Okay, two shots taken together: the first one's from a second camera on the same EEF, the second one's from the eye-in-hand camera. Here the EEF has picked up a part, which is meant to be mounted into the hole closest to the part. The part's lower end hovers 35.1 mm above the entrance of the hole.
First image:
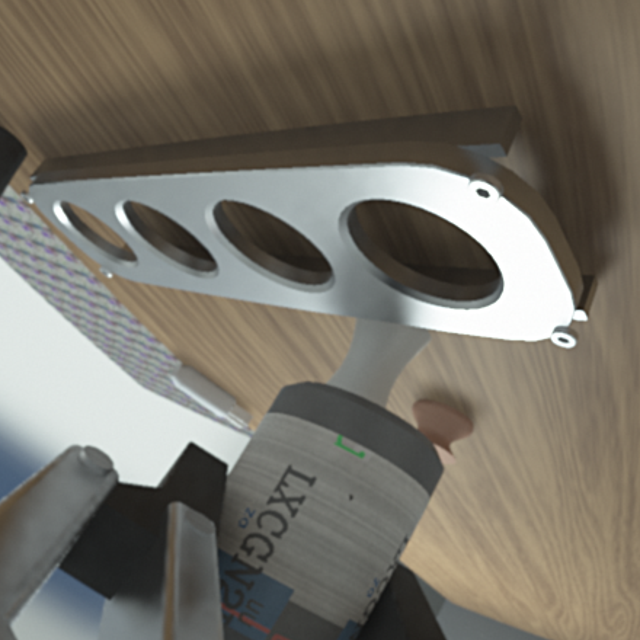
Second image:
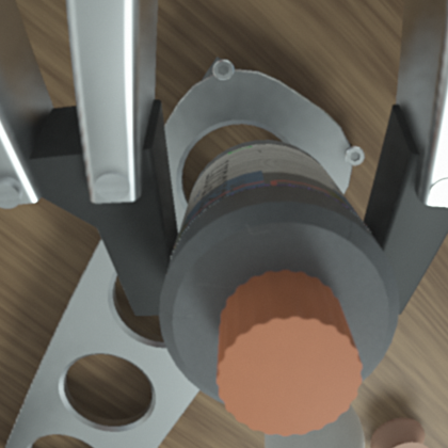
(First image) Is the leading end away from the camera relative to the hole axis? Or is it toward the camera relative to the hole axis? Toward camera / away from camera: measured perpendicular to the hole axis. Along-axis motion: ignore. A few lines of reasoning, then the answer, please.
The first image: leading end at x=365, y=424, hole at x=419, y=259
The second image: leading end at x=263, y=210, hole at x=239, y=182
Let g be the gap along the axis, d the offset away from the first image's camera, and s the offset to the right in the first image
s ≈ 5.1 mm
In the first image it looks 30.4 mm out along the axis: 0.88 g + 0.47 d - 0.01 s = 30.4
In the second image it looks 6.7 mm out along the axis: 0.25 g + 0.94 d - 0.21 s = 6.7
Solving: g = 35.2 mm, d = -1.1 mm
Final answer: toward

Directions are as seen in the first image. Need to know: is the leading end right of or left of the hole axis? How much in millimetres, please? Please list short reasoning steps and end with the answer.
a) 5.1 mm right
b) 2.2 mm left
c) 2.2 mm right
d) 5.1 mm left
Leading end at x=365, y=424, hole at x=419, y=259
Gap along the axis ≈ 35.1 mm
Pushed straight in, it lands at x=443, y=267
Its miss has a component of 25.6 px right
Scale that way ≈ 5.01 px/mm
Offset = 25.6 / 5.01 = 5.1 mm
Final answer: a

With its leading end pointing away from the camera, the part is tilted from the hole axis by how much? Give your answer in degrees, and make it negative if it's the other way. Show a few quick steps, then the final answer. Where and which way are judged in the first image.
If it were straight, the part would be seen about 76° from end-on
It's seen about 75° from end-on
Its tail end leans 76 - 75 = 1° toward the camera, so its leading end points away from the camera
Final answer: 1
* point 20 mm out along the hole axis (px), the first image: x=376, y=343
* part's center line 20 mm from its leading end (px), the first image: x=310, y=522
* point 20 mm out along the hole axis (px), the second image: x=241, y=202
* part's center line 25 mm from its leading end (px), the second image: x=270, y=251
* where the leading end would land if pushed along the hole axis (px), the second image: x=256, y=173

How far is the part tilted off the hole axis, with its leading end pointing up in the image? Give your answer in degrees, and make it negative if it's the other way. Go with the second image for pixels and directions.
-1
